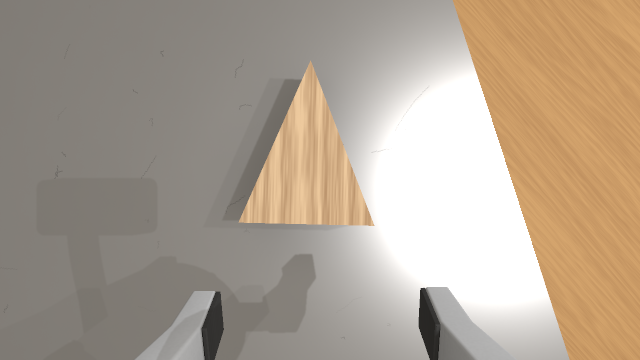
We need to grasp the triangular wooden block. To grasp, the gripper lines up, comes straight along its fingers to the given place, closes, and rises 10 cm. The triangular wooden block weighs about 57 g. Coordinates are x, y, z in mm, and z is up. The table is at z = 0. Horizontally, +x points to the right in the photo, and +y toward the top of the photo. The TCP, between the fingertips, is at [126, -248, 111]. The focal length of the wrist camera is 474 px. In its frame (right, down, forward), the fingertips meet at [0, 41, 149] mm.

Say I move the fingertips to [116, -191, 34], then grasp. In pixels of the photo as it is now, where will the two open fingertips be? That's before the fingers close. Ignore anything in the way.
[235, 152] and [364, 150]

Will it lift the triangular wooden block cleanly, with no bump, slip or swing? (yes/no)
yes
